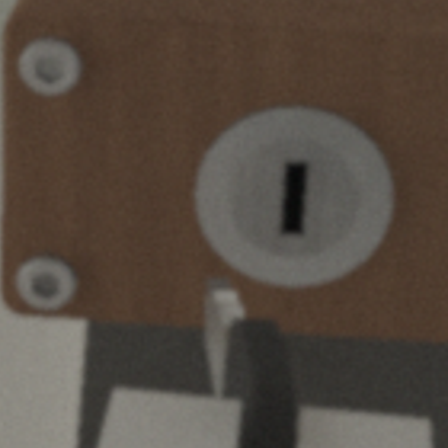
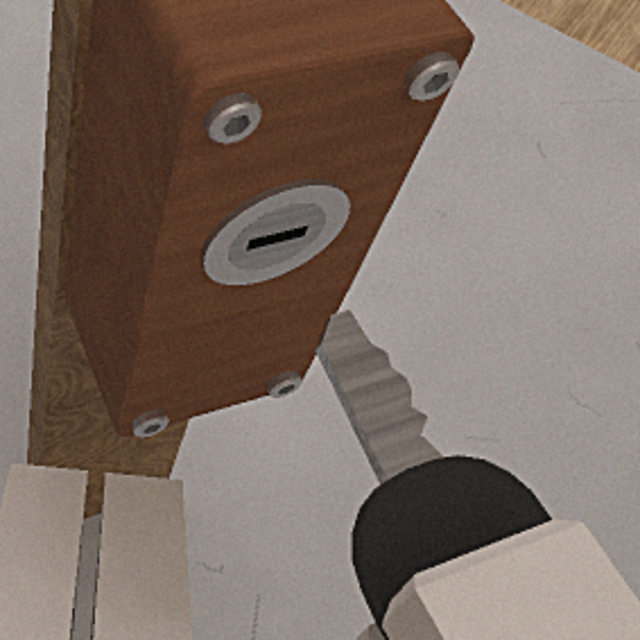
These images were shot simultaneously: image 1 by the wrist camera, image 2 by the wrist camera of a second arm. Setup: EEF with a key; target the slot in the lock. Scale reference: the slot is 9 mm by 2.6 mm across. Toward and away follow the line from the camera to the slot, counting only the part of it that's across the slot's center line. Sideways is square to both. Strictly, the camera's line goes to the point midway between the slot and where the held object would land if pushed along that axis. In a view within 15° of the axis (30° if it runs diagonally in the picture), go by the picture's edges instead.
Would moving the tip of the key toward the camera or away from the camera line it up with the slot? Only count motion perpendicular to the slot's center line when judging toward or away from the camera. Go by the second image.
Away
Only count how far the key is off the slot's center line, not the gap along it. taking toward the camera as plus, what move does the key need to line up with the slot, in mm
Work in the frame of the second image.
-7.7 mm
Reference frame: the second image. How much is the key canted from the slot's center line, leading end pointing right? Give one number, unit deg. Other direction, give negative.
2.6
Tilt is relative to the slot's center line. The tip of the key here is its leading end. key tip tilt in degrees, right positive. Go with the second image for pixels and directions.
2.6
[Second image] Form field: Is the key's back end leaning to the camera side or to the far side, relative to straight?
The back end leans 8.2° to the far side.
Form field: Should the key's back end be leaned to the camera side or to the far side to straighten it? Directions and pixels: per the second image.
The back end should be leaned 8.2° to the camera side.
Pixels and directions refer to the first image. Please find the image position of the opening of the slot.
(294, 198)
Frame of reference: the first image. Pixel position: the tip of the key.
(216, 289)
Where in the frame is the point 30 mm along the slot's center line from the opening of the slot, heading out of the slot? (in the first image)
(293, 343)
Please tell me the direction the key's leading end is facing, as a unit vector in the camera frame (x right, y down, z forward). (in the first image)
[-0.12, -0.30, 0.95]
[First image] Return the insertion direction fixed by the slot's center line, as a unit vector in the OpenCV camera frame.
[0.03, -0.32, 0.95]
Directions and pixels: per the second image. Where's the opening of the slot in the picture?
(277, 237)
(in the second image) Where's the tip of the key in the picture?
(337, 315)
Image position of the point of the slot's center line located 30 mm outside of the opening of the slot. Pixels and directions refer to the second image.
(384, 431)
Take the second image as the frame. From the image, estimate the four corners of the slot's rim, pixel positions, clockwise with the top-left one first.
(249, 239), (308, 224), (304, 236), (245, 250)
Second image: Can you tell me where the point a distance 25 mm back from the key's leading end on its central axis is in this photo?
(438, 516)
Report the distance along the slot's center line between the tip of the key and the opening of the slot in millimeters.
17.3 mm
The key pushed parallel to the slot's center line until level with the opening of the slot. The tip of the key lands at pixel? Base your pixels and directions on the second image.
(276, 206)
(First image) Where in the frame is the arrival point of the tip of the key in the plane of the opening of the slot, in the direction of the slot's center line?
(224, 211)
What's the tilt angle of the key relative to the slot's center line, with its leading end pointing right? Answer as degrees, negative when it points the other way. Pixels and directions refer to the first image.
-8.5
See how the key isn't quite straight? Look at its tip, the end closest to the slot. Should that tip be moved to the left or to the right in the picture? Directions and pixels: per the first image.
Right
